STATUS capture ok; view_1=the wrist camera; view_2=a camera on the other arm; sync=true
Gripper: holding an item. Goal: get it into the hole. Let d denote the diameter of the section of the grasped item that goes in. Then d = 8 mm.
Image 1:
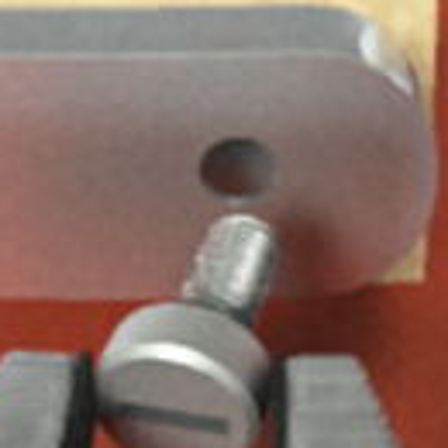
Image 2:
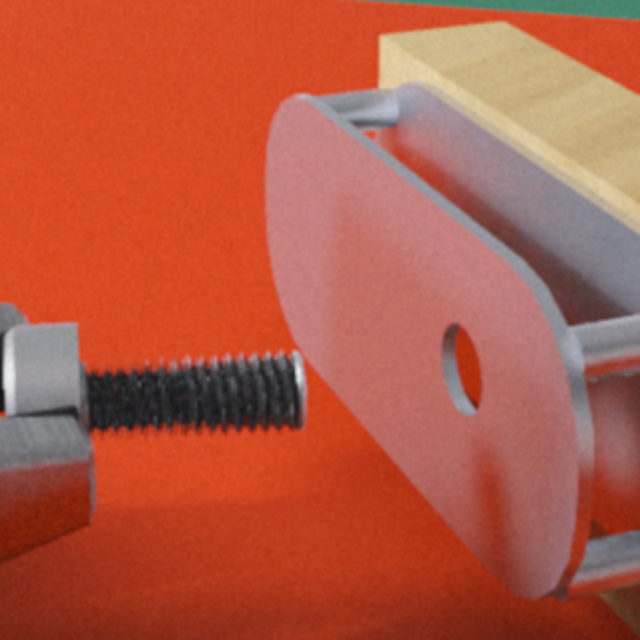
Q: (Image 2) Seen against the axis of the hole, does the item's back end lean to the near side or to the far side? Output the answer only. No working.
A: far side

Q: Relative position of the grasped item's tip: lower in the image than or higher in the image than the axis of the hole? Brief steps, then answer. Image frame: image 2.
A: Leading end at (301, 390), hole at (461, 369)
Gap along the axis ≈ 17.1 mm
Pushed straight in, it lands at (464, 362)
Its miss has a component of 6.3 px toward the top of the picture
Scale that way ≈ 10.2 px/mm
Offset = 6.3 / 10.2 = 0.6 mm
=> higher

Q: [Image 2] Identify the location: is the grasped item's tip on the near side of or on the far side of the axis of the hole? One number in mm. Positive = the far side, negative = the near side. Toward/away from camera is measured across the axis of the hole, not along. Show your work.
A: Image 2: leading end at (301, 390), hole at (461, 369)
Image 1: leading end at (244, 245), hole at (238, 171)
Let g be the gap along the axis, d the offset away from image 2's camera, and s the offset downward in image 2
s ≈ -0.6 mm
In image 2 it looks 15.3 mm out along the axis: 0.92 g + 0.4 d = 15.3
In image 1 it looks 0.6 mm across the axis (right is positive): -0.86 d + 0.51 s = 0.6
Solving: g = 17.1 mm, d = -1.1 mm
=> -1.1

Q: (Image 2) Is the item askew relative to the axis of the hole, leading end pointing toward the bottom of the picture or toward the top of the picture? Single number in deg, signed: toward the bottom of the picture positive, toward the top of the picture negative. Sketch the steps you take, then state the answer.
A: Leading end at (301, 390)
20 mm back along its center line: (90, 402)
If it were straight, that would be at (97, 426)
The difference has a component of 25.0 px toward the top of the picture
At about 10.77 px/mm, that's 25.0 / 10.77 = 2.3 mm
Its back end leans asin(2.3 / 20) = 7° that way, so its leading end points toward the bottom of the picture
=> 7
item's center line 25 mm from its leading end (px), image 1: (178, 398)
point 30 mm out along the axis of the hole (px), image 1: (238, 329)
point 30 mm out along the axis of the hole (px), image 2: (170, 420)
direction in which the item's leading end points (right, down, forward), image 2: [1.00, -0.05, 0.09]
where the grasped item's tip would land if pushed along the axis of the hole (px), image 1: (243, 163)
